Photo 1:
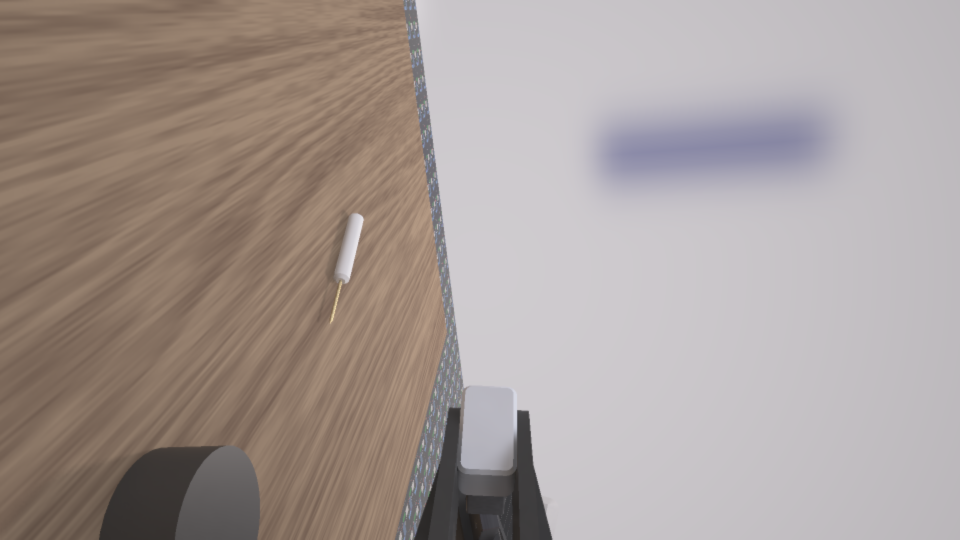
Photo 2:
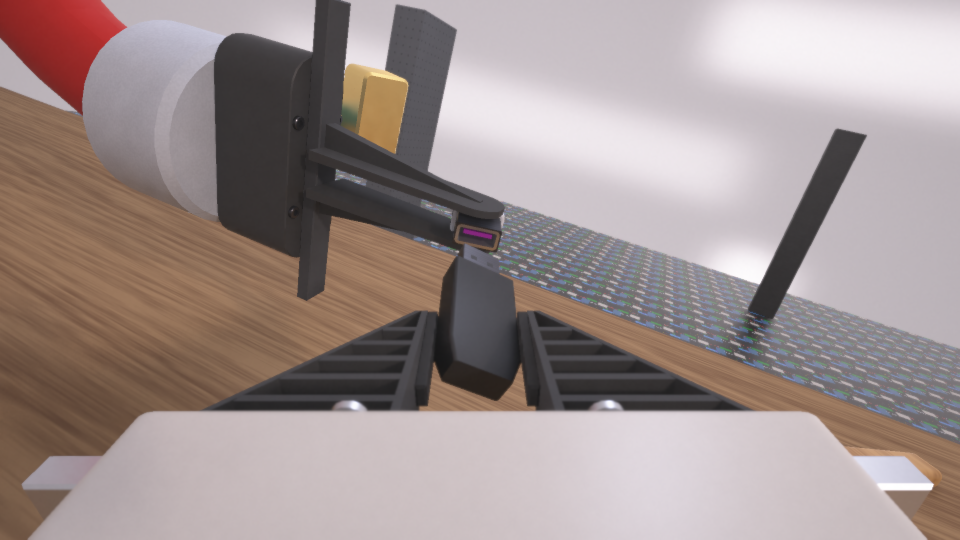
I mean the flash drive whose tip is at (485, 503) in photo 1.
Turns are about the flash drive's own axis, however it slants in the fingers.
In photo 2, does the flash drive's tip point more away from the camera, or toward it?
away

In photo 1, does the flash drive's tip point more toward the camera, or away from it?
toward

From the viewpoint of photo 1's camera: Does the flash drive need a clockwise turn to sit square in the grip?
yes

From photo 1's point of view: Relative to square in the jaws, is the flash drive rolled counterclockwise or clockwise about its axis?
counterclockwise
